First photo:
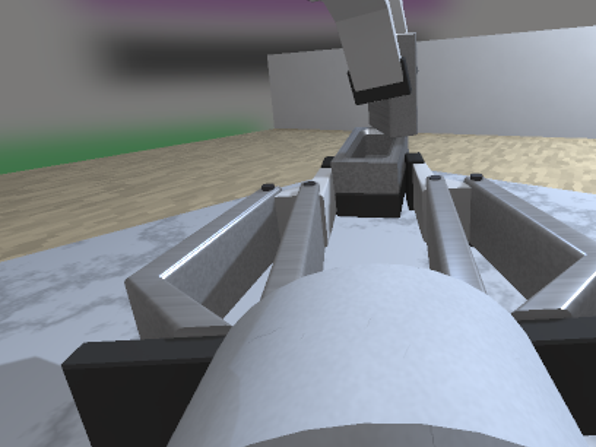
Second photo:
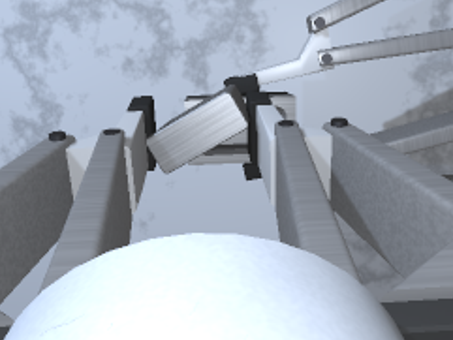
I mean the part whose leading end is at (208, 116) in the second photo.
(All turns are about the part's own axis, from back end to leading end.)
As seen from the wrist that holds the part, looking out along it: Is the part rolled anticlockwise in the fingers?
Yes
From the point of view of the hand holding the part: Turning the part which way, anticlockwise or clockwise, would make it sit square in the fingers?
Clockwise
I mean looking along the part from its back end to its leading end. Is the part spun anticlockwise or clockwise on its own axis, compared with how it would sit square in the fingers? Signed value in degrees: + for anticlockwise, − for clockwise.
28.2
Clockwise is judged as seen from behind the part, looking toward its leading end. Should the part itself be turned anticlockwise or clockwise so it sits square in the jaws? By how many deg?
28.2 degrees clockwise
